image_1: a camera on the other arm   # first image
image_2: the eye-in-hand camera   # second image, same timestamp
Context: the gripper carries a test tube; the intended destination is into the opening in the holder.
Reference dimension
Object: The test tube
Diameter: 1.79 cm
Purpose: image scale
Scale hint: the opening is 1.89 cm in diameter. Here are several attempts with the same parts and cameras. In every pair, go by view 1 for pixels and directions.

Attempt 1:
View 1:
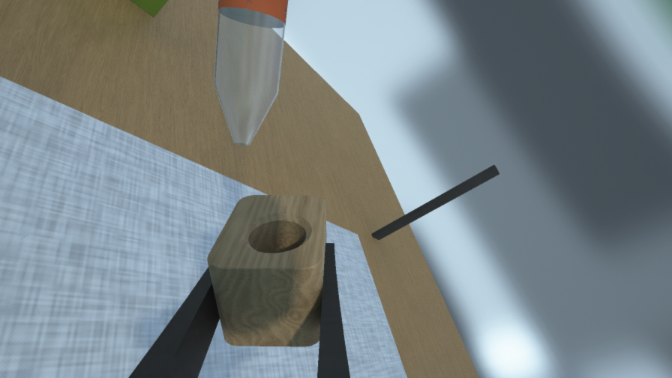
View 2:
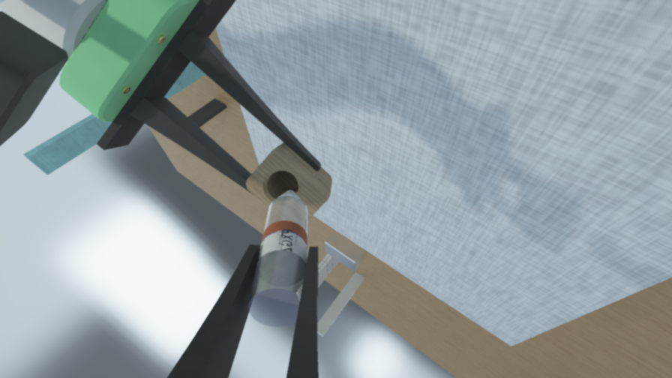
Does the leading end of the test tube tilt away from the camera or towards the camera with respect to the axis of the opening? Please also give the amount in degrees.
Towards, 12 degrees
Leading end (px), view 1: (241, 144)

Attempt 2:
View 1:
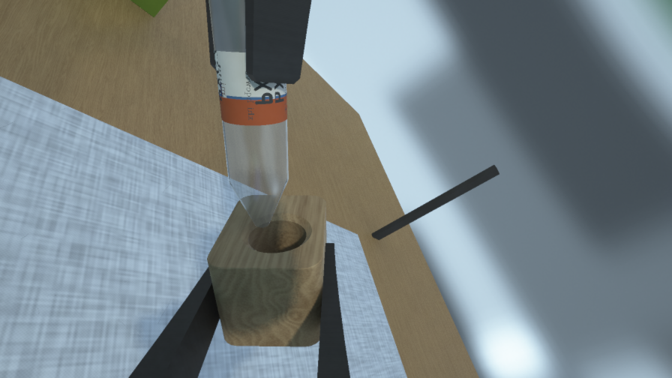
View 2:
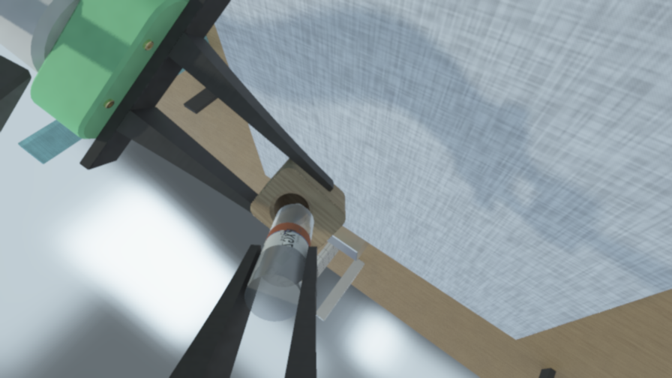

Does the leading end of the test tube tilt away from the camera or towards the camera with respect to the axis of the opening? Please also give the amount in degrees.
Towards, 2 degrees
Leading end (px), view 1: (262, 224)

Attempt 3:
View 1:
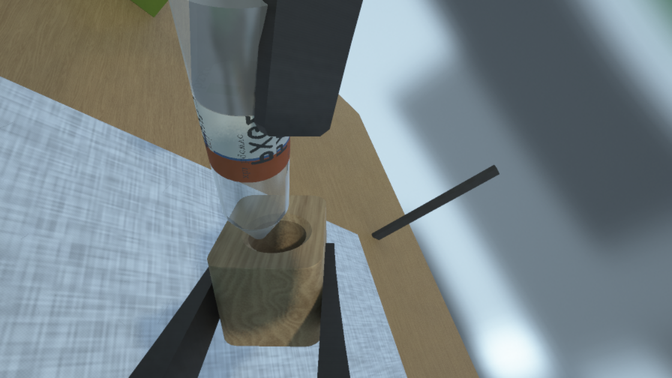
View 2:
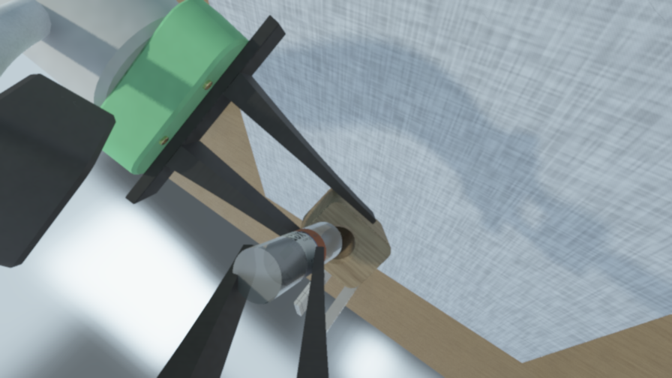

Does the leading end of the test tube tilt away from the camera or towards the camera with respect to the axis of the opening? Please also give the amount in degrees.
Away, 24 degrees
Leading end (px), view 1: (259, 233)
